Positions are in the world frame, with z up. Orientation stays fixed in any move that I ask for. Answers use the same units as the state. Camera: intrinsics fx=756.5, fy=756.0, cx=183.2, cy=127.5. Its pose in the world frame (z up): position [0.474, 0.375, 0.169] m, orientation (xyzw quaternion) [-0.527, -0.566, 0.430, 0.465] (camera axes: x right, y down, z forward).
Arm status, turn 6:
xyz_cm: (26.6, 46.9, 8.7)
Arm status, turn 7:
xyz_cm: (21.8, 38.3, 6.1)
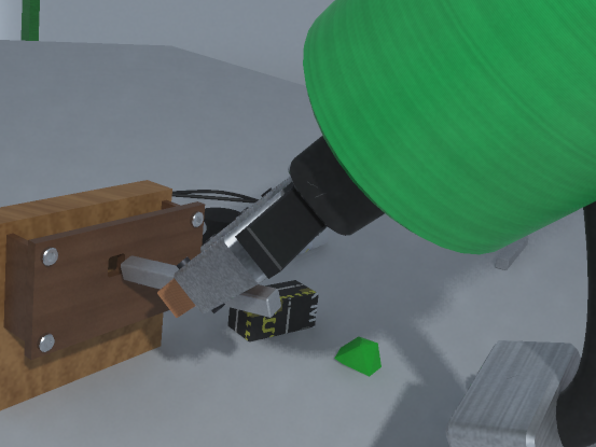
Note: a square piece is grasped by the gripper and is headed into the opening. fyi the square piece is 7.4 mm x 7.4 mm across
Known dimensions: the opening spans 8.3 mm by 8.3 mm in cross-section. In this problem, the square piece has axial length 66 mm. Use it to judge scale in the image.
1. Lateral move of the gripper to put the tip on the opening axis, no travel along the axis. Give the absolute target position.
(22.0, 38.1, 6.1)
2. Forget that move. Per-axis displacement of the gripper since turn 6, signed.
(-4.8, -8.6, -2.6)
